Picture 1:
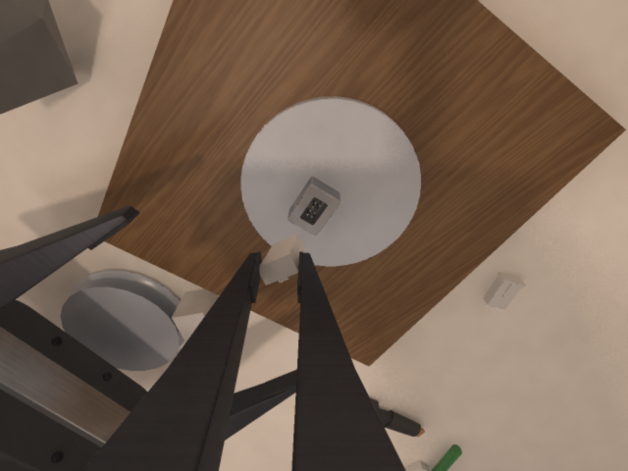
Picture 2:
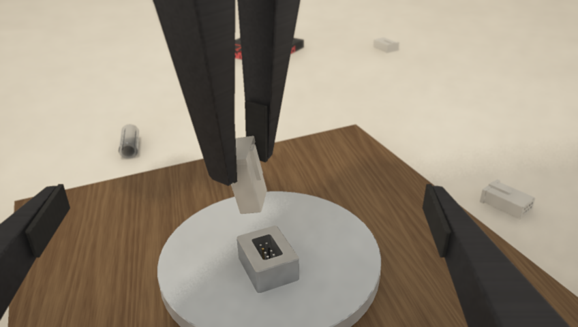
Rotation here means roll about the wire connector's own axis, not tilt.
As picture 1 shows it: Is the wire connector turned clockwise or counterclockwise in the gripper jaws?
Counterclockwise

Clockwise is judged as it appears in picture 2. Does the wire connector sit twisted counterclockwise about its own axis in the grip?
Yes
